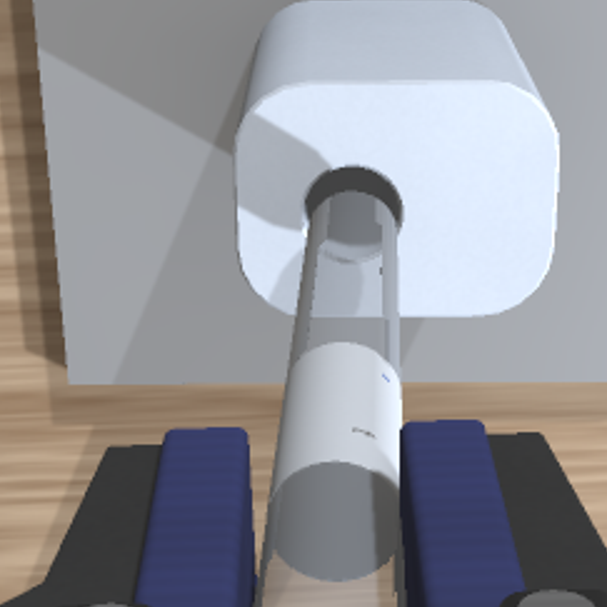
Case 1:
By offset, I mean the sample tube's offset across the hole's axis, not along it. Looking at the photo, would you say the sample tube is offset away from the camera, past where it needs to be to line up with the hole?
Yes
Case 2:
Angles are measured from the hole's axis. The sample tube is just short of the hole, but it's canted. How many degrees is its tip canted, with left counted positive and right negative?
-1.7°
